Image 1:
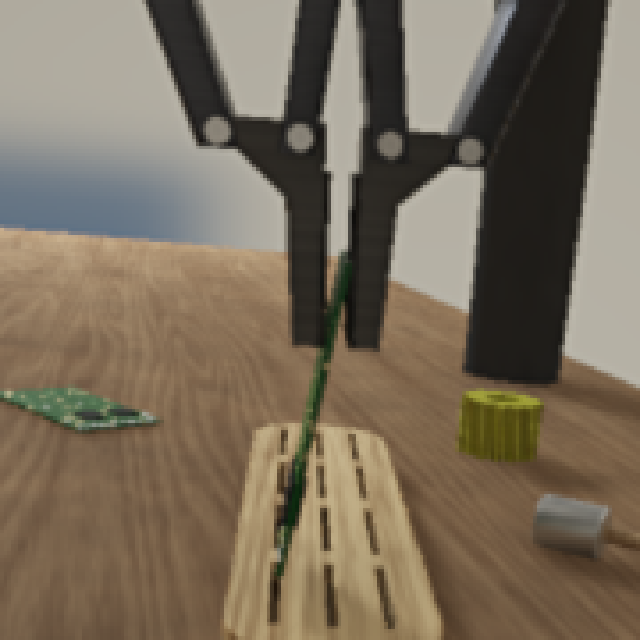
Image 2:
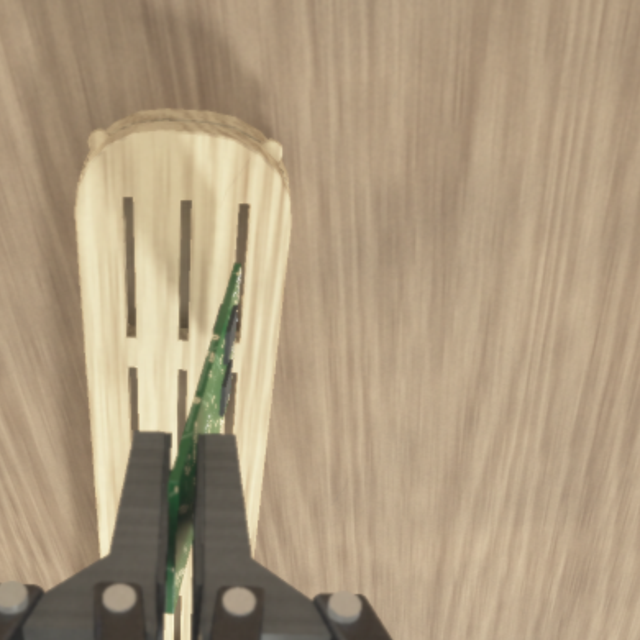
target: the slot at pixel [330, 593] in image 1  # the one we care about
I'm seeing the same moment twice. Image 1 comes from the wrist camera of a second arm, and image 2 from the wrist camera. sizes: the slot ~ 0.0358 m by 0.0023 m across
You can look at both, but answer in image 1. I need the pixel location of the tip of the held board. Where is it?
(281, 549)
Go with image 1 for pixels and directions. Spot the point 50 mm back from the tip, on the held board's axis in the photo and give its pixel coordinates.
(329, 332)
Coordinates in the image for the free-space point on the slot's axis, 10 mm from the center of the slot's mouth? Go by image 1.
(333, 550)
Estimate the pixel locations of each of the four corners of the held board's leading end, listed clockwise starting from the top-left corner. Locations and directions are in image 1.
(280, 523), (286, 525), (282, 578), (275, 576)
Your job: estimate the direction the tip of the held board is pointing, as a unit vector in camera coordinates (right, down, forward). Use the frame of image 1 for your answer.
[-0.24, 0.92, 0.29]
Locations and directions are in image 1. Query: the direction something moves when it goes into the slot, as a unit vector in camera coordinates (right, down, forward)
[-0.10, 0.94, 0.32]
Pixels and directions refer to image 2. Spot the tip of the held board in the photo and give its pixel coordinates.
(232, 330)
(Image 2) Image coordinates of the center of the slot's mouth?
(184, 274)
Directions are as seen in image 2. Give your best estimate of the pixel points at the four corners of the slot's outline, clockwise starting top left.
(180, 200), (191, 201), (188, 340), (178, 339)
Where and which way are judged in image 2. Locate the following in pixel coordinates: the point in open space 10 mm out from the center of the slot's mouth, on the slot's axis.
(182, 300)
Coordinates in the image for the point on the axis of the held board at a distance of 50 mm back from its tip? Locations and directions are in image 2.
(189, 487)
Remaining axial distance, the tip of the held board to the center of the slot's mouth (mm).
6.1 mm
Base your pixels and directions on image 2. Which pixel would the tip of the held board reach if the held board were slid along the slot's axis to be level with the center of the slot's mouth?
(232, 314)
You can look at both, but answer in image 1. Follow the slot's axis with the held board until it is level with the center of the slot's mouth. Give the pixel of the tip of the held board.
(279, 574)
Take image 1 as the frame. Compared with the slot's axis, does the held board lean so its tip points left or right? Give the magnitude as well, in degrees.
Left, 8°
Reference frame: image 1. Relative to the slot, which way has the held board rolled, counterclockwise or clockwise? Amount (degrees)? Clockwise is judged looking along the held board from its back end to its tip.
Clockwise, 1°
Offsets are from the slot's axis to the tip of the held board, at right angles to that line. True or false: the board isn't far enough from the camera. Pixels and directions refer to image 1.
False
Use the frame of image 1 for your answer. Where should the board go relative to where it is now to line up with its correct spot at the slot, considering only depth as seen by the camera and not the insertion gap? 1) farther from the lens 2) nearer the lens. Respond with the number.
2
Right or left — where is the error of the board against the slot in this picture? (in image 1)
Left
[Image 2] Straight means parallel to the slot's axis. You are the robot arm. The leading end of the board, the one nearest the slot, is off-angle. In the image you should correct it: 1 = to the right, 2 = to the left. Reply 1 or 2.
2
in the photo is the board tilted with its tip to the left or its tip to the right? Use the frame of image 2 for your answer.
right
